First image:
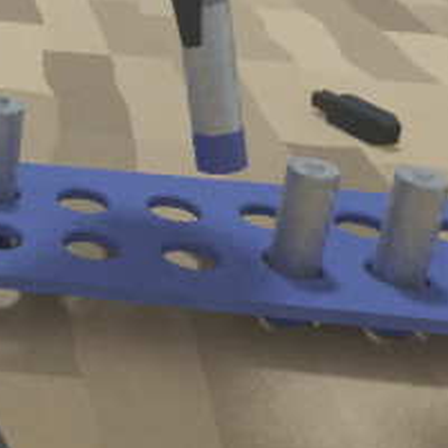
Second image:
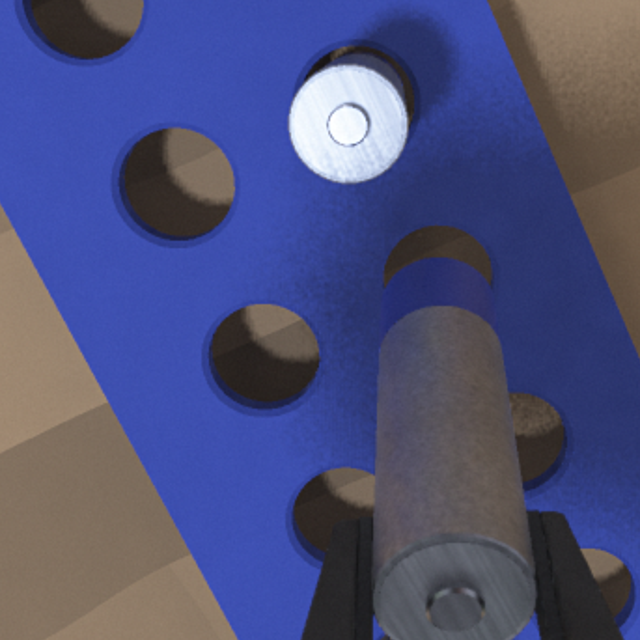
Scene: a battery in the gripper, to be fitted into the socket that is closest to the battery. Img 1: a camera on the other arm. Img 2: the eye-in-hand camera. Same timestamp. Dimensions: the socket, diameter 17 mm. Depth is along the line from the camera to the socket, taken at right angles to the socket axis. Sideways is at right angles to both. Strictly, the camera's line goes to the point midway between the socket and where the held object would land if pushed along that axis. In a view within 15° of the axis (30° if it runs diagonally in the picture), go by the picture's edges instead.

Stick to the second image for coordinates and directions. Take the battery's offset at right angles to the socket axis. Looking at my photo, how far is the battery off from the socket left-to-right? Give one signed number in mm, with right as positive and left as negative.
-1 mm
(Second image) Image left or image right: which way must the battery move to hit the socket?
Image right
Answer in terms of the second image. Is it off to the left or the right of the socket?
left
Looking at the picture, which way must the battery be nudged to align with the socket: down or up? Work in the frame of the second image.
Down
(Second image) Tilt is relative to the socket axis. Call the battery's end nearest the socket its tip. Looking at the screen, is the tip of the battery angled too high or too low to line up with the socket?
Too high
